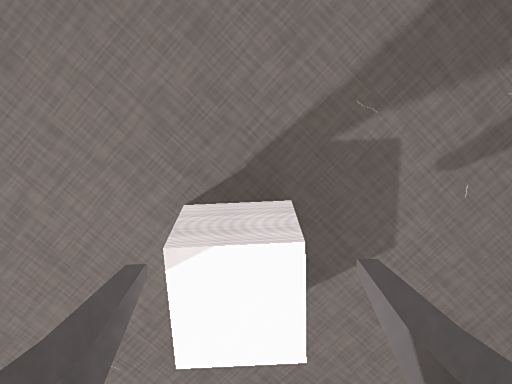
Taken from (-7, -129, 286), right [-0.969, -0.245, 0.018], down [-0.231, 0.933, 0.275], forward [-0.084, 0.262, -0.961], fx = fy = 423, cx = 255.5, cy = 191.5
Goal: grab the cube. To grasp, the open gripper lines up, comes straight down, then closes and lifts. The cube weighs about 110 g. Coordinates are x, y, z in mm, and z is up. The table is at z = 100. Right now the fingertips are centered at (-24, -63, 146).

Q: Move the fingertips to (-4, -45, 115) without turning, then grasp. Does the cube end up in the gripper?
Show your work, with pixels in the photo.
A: Open fingertips: (109, 265) and (282, 261)
Their height above the table: 15 mm
Way in: a finger hits the cube at (289, 295).
Answer: No

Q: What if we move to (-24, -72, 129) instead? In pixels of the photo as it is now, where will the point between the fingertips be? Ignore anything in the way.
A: (257, 227)

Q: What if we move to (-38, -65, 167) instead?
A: (296, 301)
